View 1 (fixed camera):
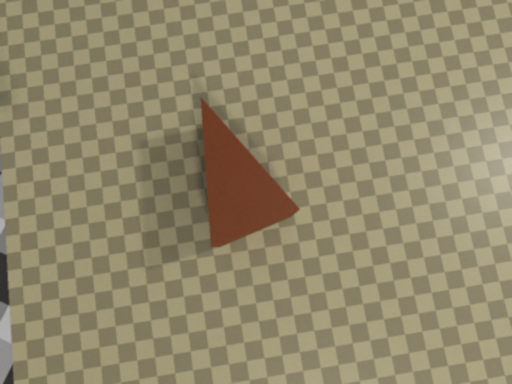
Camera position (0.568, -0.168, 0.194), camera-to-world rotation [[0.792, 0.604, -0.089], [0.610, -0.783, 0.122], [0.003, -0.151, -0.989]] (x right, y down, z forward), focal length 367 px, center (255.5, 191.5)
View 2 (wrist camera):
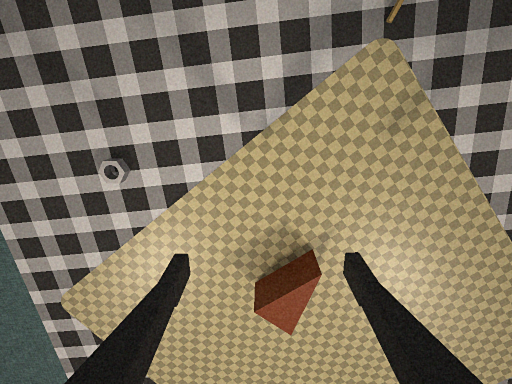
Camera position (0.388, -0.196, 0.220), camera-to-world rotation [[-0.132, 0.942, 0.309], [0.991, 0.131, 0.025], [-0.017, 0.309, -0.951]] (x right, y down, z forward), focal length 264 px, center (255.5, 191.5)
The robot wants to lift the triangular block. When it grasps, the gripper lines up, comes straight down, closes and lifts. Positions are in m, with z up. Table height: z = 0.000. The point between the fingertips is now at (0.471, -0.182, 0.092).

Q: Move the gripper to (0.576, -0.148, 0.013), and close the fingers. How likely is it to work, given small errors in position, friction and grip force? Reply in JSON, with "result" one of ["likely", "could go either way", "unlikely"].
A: {"result": "could go either way"}

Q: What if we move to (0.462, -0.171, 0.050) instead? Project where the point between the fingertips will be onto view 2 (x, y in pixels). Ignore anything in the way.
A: (281, 220)

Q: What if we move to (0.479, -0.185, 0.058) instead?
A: (258, 244)

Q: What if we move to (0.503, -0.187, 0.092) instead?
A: (249, 308)

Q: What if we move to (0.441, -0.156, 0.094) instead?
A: (324, 222)

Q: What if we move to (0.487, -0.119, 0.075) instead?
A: (358, 281)

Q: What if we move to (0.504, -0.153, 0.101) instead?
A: (308, 328)

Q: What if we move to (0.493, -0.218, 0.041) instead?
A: (213, 244)

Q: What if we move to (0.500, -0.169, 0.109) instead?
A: (281, 330)
